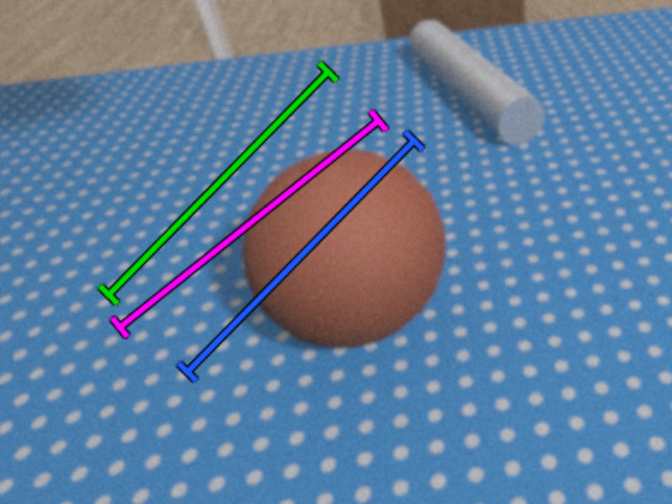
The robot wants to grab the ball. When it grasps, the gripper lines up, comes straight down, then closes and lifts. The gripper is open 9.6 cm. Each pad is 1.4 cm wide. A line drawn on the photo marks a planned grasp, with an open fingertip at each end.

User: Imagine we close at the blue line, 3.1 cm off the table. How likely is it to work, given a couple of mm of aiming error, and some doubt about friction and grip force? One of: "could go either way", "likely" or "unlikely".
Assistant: likely
